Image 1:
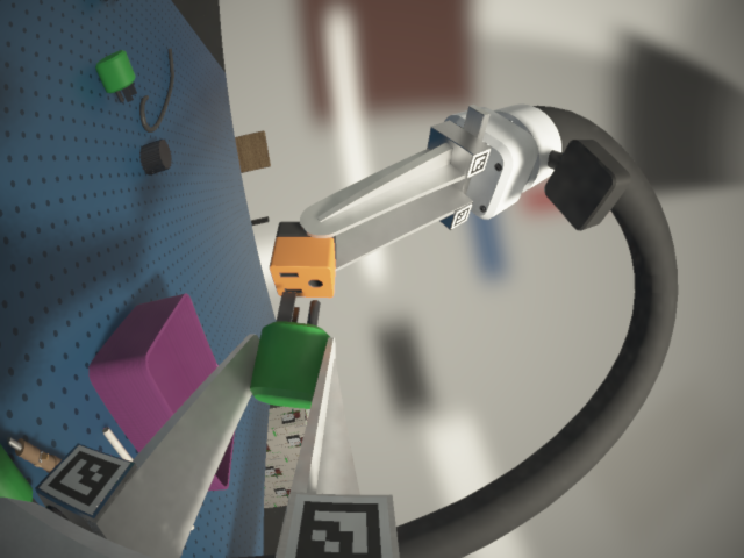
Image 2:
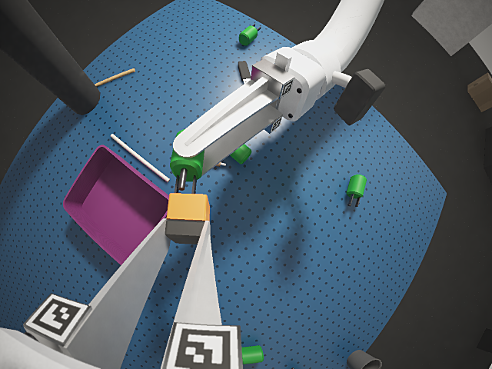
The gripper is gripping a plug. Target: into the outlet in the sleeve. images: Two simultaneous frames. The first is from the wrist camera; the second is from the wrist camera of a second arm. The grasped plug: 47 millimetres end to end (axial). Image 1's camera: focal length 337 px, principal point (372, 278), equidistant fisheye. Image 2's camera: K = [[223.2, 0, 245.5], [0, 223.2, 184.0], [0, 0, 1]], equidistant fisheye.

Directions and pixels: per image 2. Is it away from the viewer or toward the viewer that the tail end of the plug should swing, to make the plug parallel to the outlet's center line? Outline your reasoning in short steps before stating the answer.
Tip at (183, 193)
20 mm back along its center line: (186, 168)
If it were straight, that would be at (186, 167)
The difference has a component of 0.7 px away from the viewer
At about 0.63 px/mm, that's 0.7 / 0.63 = 1.1 mm
Its tail end leans asin(1.1 / 20) = 3° that way, so its tip points toward the viewer
Answer: Toward

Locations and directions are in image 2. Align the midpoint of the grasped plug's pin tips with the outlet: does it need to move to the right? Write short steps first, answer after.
Tip at (183, 193), outlet at (190, 200)
Gap along the axis ≈ 5.3 mm
Pushed straight in, it lands at (182, 200)
Its miss has a component of 8.7 px to the left
Scale that way ≈ 1.46 px/mm
Offset = 8.7 / 1.46 = 6.0 mm
Answer: Yes
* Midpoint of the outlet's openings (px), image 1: (302, 283)
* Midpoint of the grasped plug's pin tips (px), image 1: (302, 300)
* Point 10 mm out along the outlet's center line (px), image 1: (300, 302)
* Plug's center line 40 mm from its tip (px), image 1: (288, 386)
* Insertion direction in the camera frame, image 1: [0.00, -0.82, 0.57]
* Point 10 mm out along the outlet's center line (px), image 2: (192, 187)
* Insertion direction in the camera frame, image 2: [0.00, 0.91, -0.41]
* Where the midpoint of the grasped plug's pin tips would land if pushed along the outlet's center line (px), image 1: (303, 290)
